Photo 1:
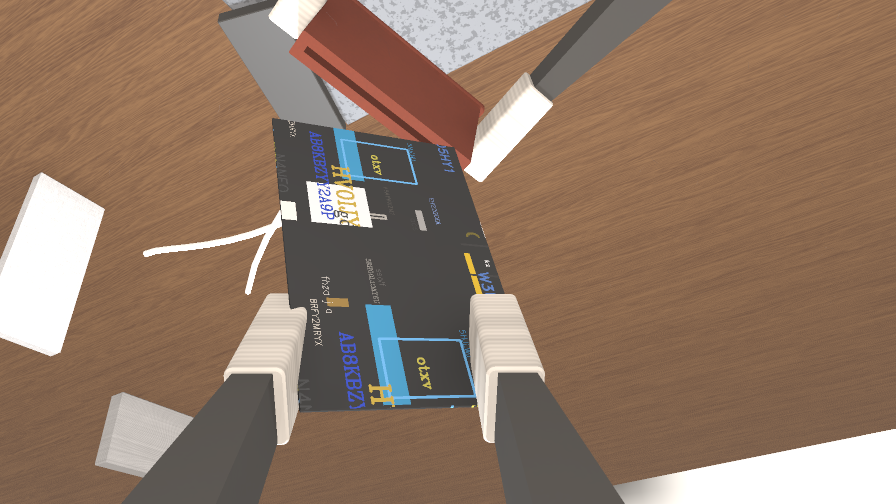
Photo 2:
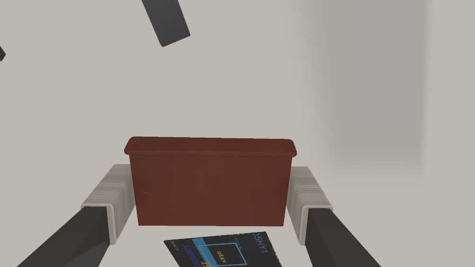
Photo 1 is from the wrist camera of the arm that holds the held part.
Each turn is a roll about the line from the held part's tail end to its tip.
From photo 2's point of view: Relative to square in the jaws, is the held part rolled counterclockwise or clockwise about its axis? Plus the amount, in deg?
counterclockwise, 19.6°
